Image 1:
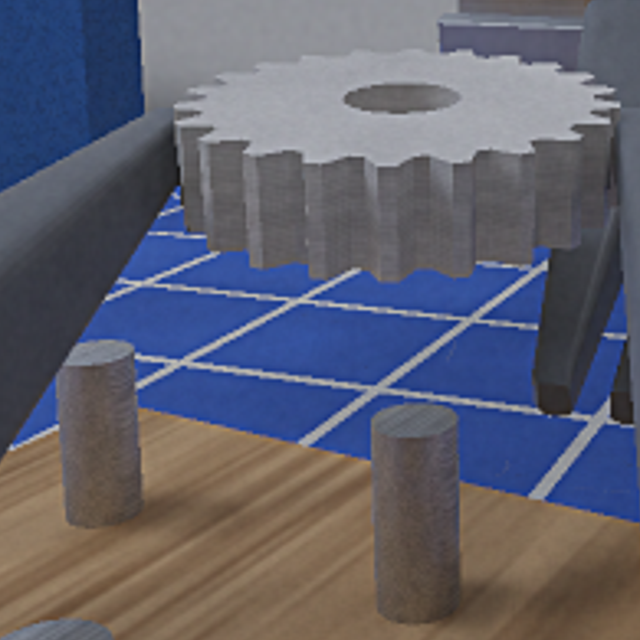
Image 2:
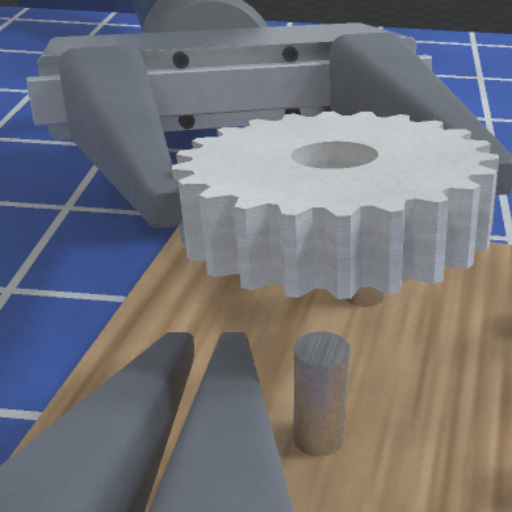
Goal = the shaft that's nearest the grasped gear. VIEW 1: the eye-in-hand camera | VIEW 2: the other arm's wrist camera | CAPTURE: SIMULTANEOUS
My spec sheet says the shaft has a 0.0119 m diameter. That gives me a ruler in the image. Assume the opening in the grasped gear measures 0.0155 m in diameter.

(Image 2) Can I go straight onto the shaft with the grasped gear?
No. Tilt the grasped gear's top 3.1 degrees right and 7.0 degrees toward the camera, pivoting on its lower end. Move the grasped gear 1.6 mm left and 2.2 mm away from the camera. Then slide it straight on.
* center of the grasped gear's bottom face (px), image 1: (404, 196)
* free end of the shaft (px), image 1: (414, 419)
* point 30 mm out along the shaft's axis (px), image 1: (409, 206)
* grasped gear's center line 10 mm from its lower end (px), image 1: (402, 125)
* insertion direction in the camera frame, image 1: [0.00, 0.99, 0.17]
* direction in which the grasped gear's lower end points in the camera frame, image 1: [-0.02, 0.96, 0.29]
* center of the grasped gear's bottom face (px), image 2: (335, 226)
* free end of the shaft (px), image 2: (322, 348)
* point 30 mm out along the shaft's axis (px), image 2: (326, 225)
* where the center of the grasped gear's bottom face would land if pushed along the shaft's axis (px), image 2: (329, 355)
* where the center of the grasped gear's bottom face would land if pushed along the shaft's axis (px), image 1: (409, 412)
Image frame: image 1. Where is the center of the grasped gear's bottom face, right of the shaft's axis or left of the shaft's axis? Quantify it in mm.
left, 0.6 mm
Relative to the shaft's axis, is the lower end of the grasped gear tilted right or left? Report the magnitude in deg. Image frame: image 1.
left, 0.1 degrees
